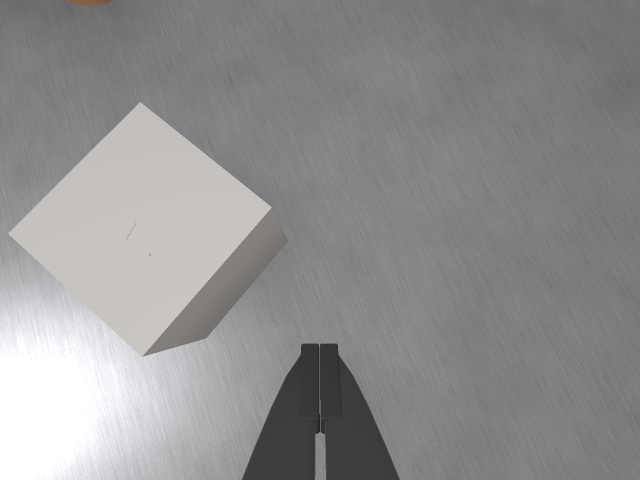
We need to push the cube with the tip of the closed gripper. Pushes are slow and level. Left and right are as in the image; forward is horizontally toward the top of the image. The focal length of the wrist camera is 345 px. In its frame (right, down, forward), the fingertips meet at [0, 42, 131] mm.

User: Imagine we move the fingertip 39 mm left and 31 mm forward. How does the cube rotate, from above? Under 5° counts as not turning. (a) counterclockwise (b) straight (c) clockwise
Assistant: b
